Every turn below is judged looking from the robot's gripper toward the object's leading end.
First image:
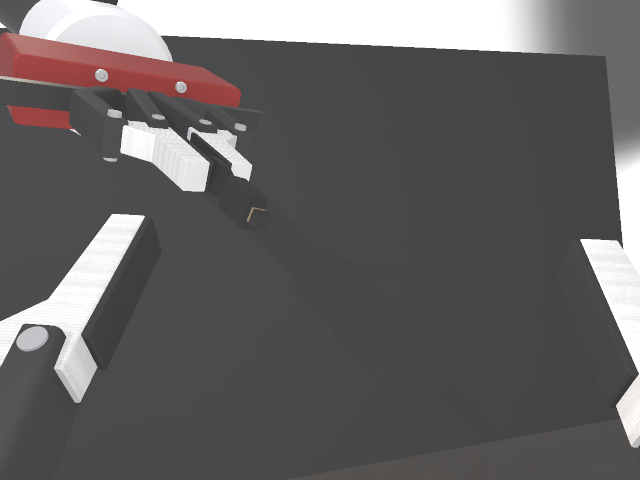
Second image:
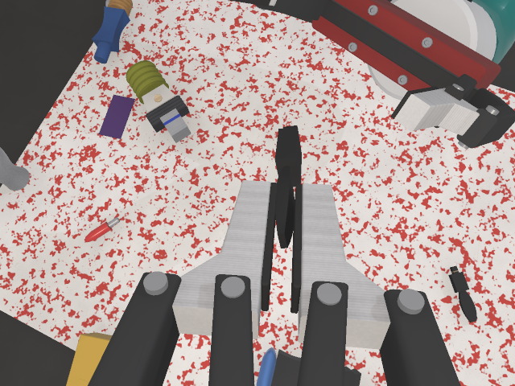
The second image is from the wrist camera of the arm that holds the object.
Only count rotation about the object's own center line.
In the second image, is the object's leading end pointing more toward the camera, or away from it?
Away
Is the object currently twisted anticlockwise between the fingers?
Yes
